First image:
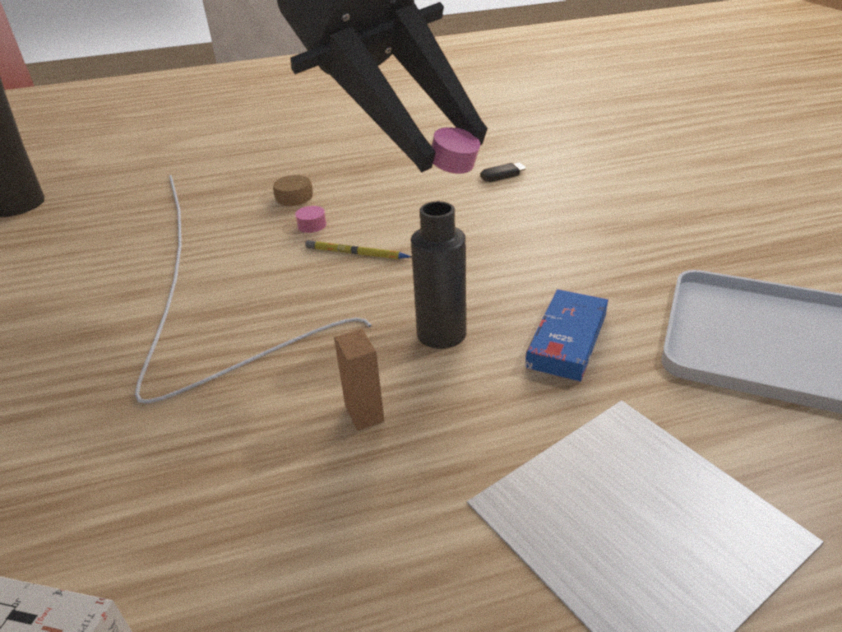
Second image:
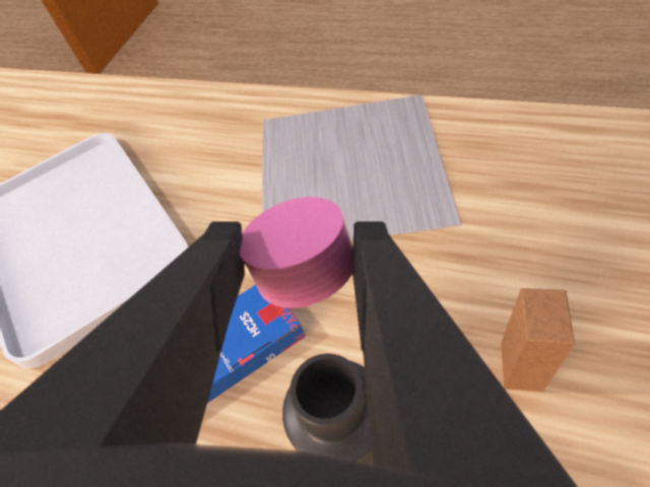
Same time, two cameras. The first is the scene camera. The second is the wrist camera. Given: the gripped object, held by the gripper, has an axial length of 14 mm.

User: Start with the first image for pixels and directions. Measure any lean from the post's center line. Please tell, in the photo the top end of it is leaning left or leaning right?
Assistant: right

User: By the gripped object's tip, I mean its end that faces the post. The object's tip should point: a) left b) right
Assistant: b
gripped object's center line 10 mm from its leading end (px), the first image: (455,146)
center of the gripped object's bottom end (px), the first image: (451,160)
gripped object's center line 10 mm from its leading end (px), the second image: (295,242)
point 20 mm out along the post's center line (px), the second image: (315,363)
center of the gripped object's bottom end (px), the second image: (306,269)
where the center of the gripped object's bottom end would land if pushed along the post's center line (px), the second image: (326,332)
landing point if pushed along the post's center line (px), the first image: (452,220)
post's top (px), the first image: (437,208)
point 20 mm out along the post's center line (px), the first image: (436,180)
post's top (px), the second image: (325,387)

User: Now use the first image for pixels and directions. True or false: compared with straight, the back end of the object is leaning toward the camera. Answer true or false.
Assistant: true

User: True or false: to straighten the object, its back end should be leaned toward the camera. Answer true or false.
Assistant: false

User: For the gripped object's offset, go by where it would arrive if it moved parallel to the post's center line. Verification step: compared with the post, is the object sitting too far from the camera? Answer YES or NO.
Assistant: NO
